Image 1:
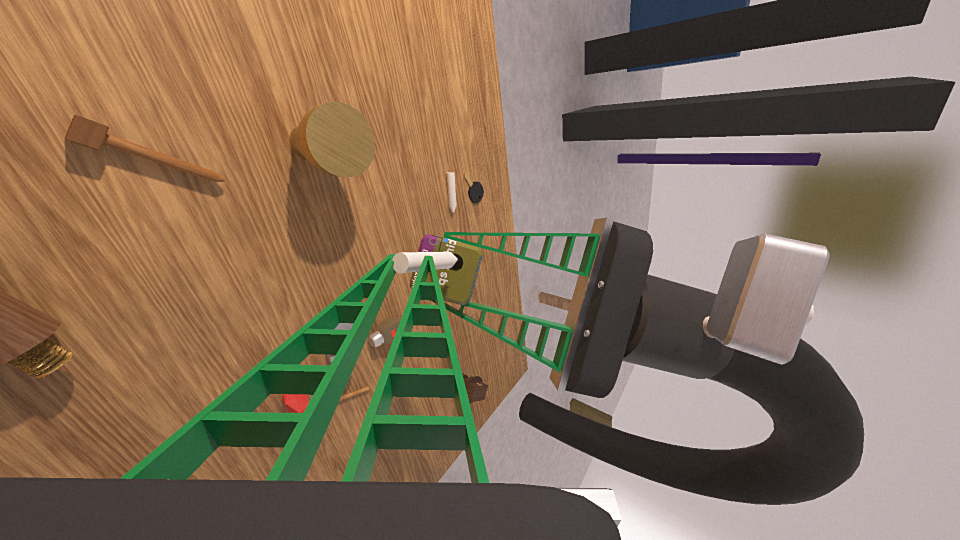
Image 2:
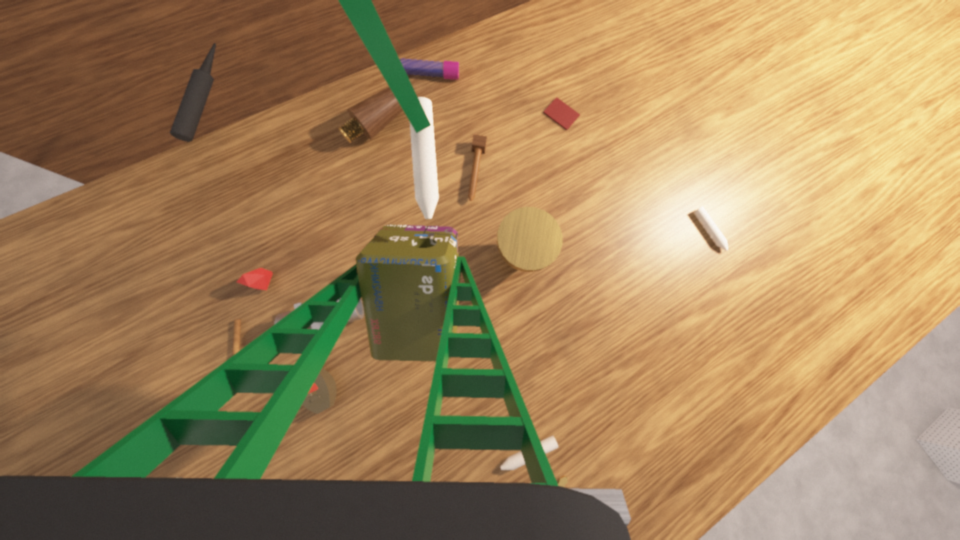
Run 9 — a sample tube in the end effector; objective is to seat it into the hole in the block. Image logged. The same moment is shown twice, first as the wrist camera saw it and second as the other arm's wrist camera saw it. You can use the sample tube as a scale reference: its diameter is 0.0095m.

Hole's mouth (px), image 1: [454, 262]
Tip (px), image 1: [455, 259]
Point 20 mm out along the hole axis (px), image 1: [451, 264]
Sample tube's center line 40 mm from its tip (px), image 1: [412, 262]
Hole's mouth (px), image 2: [423, 242]
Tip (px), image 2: [428, 218]
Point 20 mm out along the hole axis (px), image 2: [420, 197]
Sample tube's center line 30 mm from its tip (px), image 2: [423, 147]
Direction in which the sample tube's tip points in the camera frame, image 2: [0.08, 1.00, -0.01]
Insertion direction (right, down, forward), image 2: [-0.04, 0.90, 0.42]
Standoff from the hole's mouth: 11.4 mm
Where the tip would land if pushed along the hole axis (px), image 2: [429, 244]
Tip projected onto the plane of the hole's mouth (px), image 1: [457, 258]
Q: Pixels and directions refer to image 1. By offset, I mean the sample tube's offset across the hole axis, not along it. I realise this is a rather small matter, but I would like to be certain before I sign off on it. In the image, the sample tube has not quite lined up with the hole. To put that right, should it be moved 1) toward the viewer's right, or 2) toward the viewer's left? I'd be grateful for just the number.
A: 2
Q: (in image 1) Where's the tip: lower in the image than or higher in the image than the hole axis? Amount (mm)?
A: Higher, 2.6 mm
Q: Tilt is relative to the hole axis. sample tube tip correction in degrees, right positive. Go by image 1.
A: -27
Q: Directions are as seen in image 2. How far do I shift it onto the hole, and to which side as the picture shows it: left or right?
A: 2.7 mm to the left
